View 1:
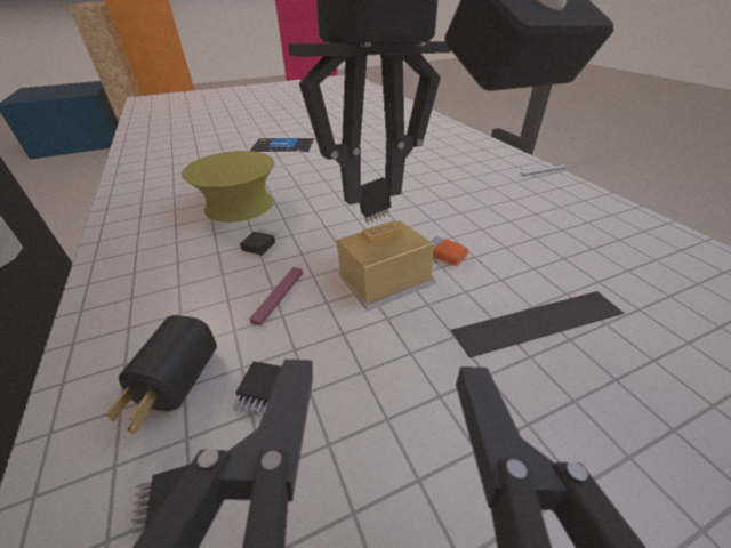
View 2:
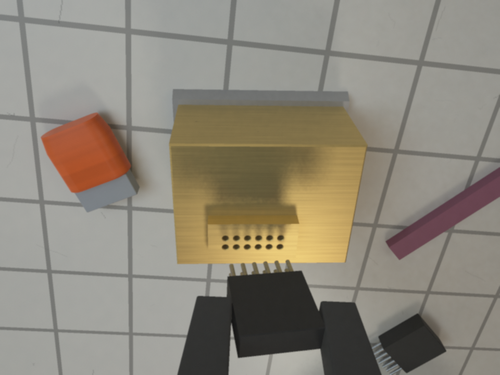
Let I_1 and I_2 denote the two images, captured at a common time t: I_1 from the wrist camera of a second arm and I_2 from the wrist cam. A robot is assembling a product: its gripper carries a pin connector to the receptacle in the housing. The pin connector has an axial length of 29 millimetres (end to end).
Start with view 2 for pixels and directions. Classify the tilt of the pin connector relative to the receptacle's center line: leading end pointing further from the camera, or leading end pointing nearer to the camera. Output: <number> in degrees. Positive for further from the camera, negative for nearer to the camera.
0.5
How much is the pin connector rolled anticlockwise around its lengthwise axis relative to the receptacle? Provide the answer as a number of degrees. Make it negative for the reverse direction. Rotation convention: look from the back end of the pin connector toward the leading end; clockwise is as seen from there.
-1.3
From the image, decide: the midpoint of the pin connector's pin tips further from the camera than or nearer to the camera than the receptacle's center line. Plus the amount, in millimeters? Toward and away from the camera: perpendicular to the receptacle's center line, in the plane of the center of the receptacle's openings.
4 mm further
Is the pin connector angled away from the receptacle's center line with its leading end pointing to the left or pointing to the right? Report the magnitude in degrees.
7.2° left
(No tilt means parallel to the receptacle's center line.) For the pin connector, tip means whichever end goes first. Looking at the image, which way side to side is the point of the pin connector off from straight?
Left
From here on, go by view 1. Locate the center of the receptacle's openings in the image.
(381, 229)
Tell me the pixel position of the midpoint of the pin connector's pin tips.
(377, 218)
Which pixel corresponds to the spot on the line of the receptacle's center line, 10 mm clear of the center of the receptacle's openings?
(381, 217)
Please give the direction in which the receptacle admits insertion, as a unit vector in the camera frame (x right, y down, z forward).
[0.05, 0.81, 0.58]
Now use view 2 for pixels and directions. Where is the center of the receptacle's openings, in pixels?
(253, 242)
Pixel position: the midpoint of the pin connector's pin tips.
(259, 267)
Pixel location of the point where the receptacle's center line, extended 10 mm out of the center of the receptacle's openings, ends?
(254, 263)
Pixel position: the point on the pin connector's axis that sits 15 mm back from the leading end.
(269, 302)
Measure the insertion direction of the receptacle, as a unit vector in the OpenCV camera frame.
[-0.05, -0.52, 0.85]
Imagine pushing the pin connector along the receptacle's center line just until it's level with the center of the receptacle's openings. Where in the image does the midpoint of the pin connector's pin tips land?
(257, 251)
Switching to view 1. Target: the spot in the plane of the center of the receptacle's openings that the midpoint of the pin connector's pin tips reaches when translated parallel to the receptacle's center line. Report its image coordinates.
(377, 227)
